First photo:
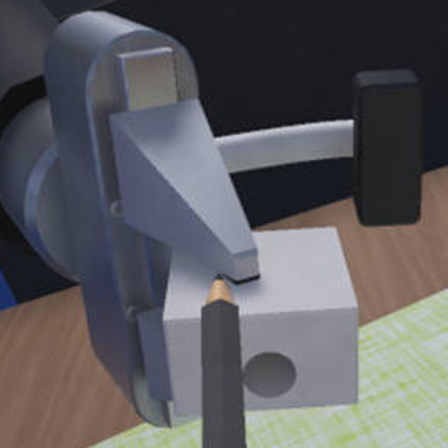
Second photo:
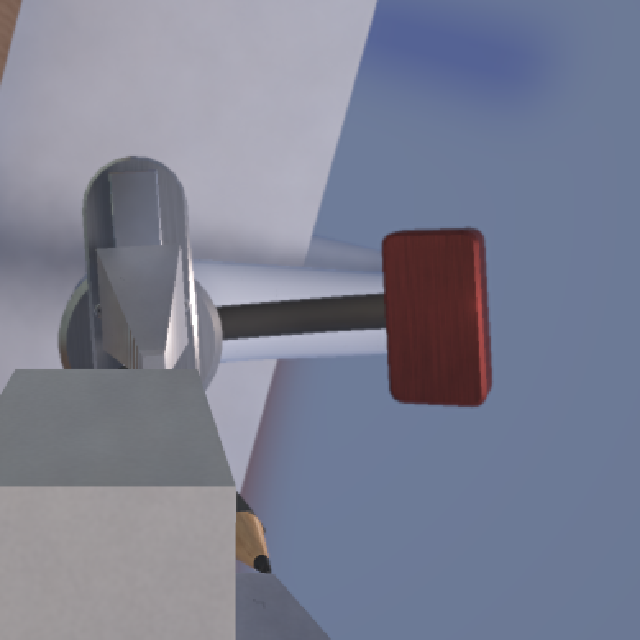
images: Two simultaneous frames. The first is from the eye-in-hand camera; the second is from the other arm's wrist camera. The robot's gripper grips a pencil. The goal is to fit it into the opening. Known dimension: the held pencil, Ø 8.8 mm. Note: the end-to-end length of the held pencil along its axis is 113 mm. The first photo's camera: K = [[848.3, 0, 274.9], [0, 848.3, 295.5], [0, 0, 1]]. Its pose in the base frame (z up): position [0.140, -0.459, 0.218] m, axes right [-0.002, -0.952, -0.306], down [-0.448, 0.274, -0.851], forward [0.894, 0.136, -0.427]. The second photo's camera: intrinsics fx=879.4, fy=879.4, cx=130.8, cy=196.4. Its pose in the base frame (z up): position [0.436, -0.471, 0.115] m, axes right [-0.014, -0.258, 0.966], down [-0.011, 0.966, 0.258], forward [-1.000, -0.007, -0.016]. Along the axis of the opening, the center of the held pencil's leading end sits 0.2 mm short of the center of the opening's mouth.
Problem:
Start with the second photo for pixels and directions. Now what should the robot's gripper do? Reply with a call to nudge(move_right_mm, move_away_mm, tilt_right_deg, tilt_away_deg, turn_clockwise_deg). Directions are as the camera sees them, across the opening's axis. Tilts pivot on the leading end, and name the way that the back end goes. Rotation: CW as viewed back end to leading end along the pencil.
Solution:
nudge(-25.2, -12.8, 11, 2, 0)
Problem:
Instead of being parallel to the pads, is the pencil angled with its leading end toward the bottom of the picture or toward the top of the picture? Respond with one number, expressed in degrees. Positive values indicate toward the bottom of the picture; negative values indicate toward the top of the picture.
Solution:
5
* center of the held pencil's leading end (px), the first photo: (219, 275)
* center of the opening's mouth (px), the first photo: (269, 375)
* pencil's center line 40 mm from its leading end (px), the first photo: (222, 407)
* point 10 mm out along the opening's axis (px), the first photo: (271, 399)
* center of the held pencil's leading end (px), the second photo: (269, 573)
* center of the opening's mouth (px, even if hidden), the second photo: (87, 510)
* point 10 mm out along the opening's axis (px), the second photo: (90, 485)
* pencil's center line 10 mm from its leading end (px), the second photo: (247, 544)
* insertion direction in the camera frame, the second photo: [0.00, 0.03, -1.00]
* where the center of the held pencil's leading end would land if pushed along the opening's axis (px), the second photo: (269, 574)
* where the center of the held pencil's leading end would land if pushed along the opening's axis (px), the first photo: (219, 274)
